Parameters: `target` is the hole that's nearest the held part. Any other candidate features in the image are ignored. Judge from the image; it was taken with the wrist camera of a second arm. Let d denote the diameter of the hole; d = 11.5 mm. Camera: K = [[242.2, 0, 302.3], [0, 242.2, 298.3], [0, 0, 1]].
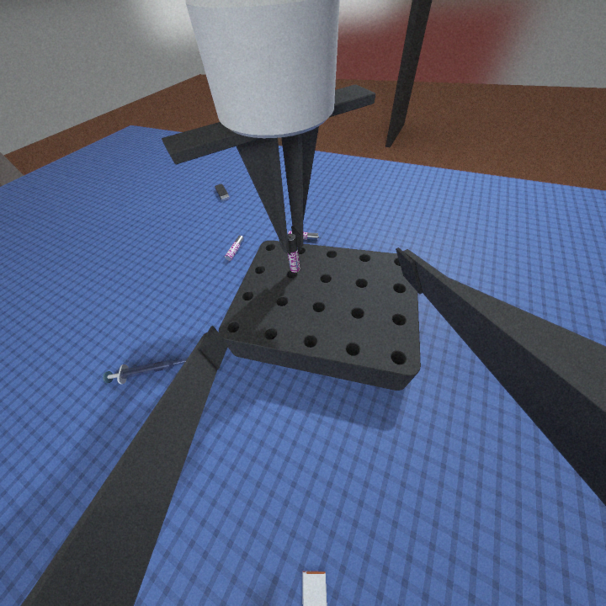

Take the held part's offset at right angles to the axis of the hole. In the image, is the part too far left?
No
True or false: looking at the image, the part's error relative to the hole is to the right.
True
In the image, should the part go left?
Yes
